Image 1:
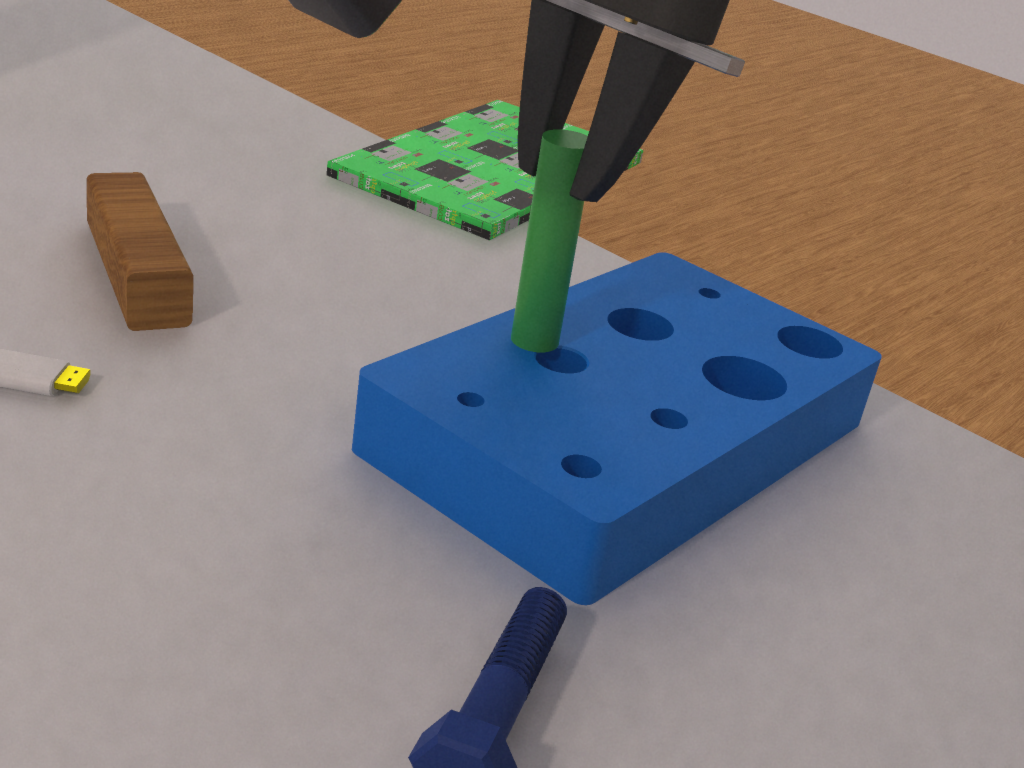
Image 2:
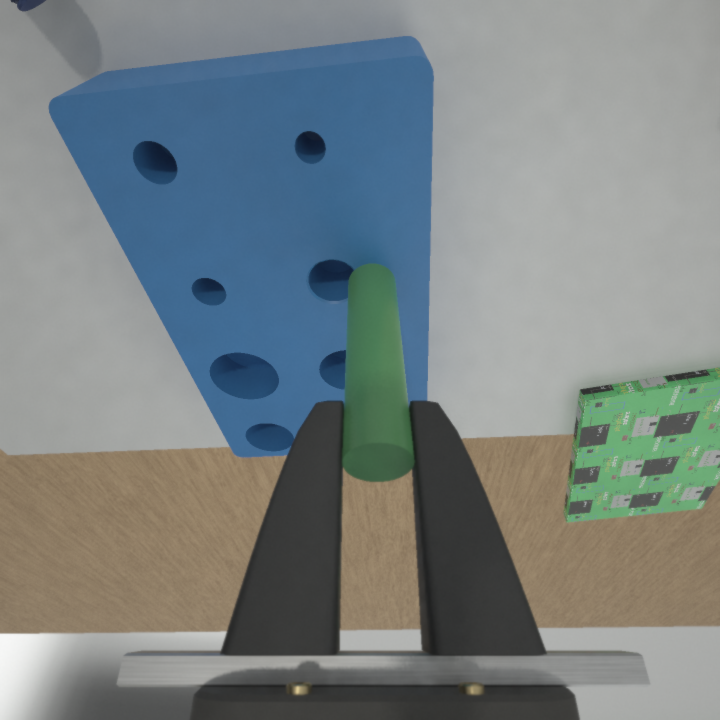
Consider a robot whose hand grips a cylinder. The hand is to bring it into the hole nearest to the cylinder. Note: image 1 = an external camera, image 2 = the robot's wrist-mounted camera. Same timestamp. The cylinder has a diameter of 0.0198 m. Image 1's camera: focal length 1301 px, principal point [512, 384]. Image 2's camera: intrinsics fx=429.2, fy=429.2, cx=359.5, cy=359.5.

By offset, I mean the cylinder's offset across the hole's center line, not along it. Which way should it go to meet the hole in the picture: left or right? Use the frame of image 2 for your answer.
Left
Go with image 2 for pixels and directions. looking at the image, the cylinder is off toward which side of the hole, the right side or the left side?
the right side
